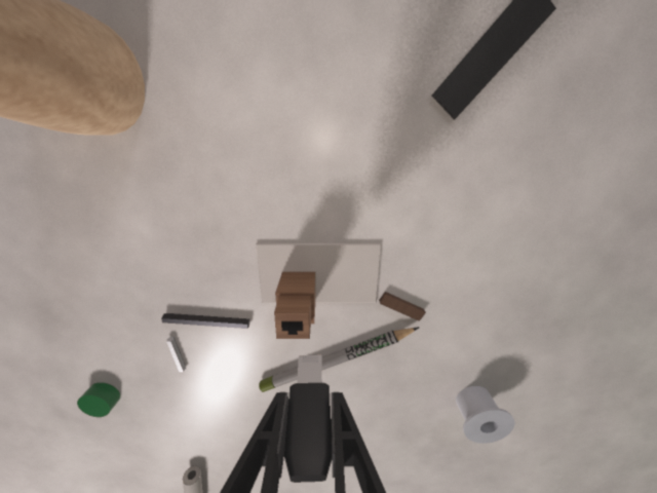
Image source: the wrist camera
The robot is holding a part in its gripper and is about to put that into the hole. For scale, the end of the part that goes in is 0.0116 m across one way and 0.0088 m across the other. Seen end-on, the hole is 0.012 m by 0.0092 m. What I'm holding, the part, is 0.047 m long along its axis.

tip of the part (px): x=310, y=358
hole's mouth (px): x=292, y=326
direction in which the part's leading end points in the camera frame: [-0.03, -0.58, 0.81]
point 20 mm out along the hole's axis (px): x=287, y=353
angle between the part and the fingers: 14 degrees
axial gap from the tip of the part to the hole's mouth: 13.8 mm
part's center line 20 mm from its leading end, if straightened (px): x=308, y=393
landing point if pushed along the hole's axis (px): x=311, y=339

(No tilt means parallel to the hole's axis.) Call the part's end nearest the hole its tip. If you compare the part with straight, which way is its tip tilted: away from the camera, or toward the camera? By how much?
Toward the camera, 14 degrees

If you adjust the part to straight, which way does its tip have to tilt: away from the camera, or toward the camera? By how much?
Away from the camera, 14 degrees

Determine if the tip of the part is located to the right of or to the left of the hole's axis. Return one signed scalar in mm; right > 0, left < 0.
+11.5

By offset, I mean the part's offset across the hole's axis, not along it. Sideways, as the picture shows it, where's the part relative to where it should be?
Too far right

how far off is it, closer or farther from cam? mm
farther, 7.8 mm
